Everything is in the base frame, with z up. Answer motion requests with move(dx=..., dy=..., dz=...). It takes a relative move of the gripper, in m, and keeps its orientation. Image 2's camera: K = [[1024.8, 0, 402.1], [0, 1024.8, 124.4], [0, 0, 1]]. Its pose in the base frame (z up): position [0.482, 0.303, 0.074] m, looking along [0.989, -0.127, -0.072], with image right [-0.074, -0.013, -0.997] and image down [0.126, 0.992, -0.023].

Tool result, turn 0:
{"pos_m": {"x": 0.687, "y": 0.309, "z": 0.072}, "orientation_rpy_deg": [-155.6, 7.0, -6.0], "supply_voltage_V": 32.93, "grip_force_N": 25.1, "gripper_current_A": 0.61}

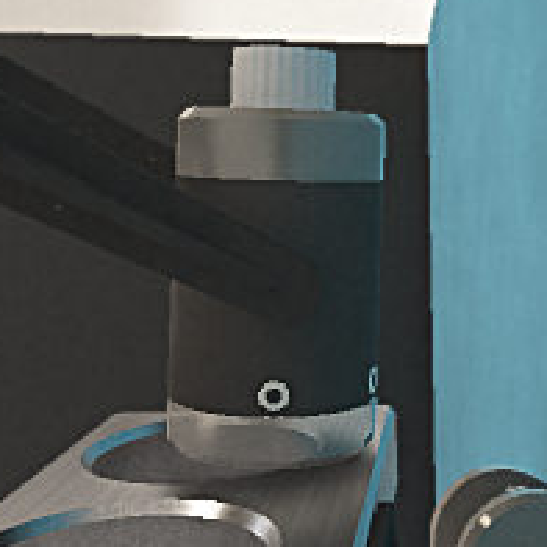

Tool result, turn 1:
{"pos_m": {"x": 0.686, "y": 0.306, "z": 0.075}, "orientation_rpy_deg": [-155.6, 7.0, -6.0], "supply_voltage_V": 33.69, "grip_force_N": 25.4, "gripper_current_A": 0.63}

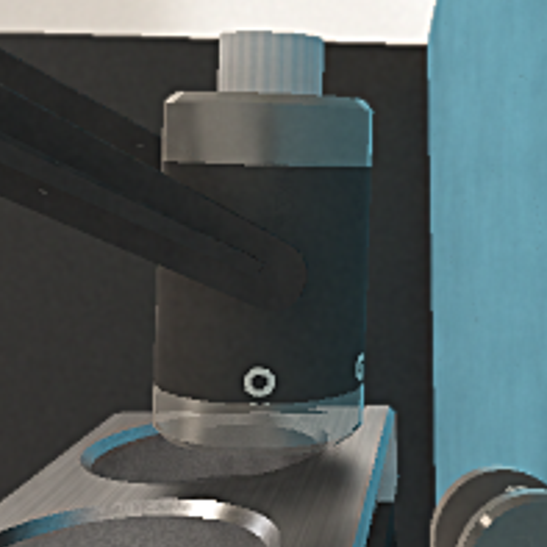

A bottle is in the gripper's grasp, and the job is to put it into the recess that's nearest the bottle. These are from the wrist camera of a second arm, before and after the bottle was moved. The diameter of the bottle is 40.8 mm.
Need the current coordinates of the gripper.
{"x": 0.686, "y": 0.306, "z": 0.075}
